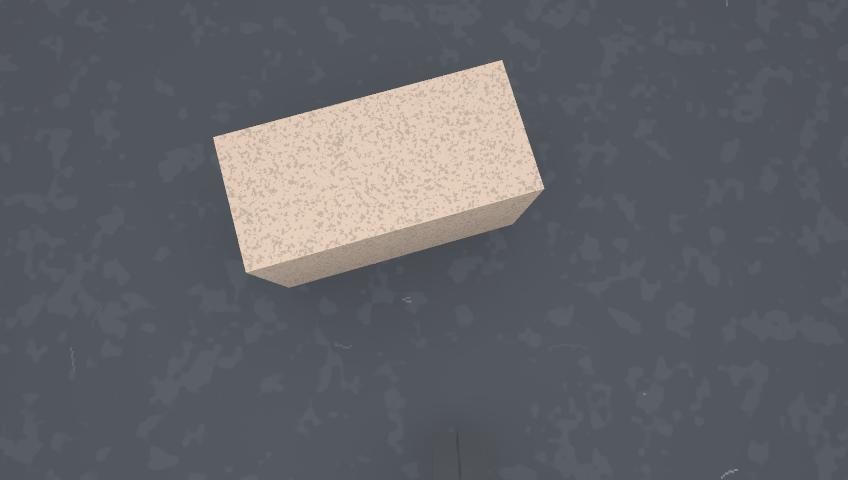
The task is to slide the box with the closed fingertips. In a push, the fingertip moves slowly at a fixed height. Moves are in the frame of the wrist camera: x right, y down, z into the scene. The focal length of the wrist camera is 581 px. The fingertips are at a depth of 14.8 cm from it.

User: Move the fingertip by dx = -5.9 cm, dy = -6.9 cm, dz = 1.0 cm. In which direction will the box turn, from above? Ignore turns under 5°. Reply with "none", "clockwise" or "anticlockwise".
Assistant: clockwise
